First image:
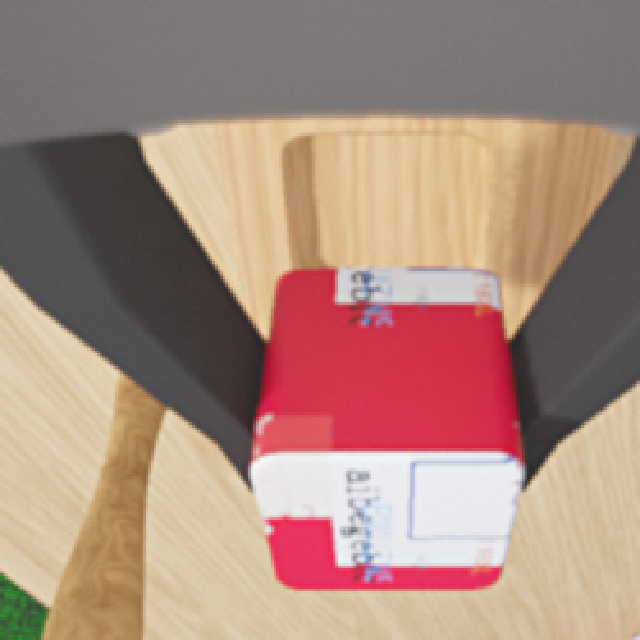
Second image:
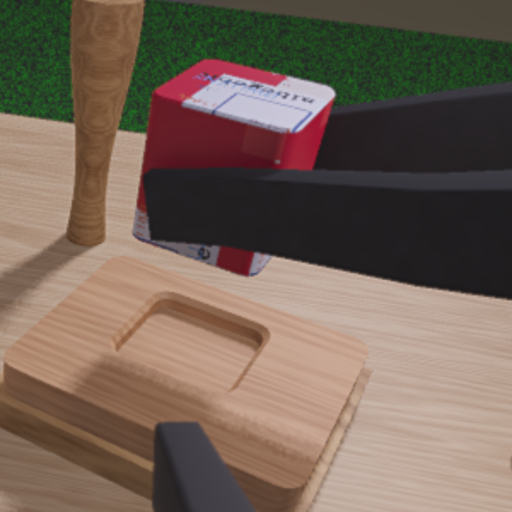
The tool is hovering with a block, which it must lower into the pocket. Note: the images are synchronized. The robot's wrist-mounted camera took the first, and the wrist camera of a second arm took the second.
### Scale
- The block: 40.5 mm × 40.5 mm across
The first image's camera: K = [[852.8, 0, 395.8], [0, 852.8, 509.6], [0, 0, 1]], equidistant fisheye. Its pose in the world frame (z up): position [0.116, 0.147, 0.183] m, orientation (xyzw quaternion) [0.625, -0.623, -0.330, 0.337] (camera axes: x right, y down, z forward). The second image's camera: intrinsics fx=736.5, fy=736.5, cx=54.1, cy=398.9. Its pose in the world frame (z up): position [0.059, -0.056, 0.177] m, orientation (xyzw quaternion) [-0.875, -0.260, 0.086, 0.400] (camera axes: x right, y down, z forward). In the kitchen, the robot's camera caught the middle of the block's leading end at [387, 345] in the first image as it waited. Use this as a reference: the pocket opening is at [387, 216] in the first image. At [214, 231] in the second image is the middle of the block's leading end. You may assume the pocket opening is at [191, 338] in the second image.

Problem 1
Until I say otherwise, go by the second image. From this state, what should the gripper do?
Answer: It's lined up and straight, so guide it straight in.
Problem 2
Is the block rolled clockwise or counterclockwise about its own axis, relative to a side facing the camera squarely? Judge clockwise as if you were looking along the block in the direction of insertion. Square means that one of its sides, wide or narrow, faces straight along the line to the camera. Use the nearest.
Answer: clockwise
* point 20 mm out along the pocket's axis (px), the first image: [387, 273]
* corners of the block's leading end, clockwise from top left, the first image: [277, 269], [498, 269], [480, 411], [295, 411]
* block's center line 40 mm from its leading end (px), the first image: [387, 519]
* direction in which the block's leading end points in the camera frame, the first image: [-0.01, -0.83, 0.56]
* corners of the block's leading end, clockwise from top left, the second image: [129, 237], [182, 191], [294, 226], [251, 280]
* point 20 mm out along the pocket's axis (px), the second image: [202, 289]
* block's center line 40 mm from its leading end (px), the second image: [243, 101]
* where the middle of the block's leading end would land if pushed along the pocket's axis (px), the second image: [190, 337]
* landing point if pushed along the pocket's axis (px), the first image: [387, 218]
